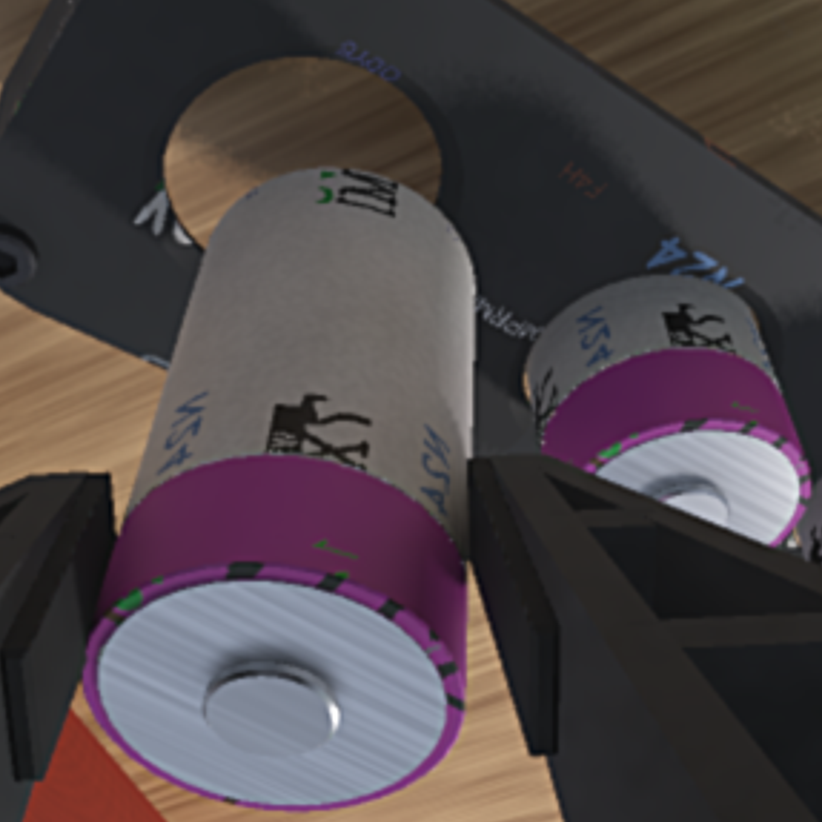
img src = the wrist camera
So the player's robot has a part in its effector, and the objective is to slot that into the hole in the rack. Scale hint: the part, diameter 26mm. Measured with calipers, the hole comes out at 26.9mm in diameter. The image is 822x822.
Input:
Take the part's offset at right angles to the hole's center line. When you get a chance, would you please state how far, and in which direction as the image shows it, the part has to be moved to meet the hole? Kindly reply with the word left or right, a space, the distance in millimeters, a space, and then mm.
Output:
left 2.9 mm
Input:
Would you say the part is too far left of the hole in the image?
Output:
No
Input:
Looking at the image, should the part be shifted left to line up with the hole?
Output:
Yes
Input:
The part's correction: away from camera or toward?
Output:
Toward the camera.
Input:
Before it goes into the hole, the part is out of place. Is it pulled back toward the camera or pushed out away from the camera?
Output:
Pushed out
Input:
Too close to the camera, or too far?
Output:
Too far.
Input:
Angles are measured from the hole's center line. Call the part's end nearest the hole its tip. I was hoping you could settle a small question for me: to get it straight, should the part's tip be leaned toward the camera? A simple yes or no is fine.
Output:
Yes
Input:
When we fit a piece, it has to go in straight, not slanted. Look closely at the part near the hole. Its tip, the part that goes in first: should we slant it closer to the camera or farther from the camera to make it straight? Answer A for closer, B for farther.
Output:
A
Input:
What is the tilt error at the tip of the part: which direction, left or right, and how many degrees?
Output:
Right, 7°
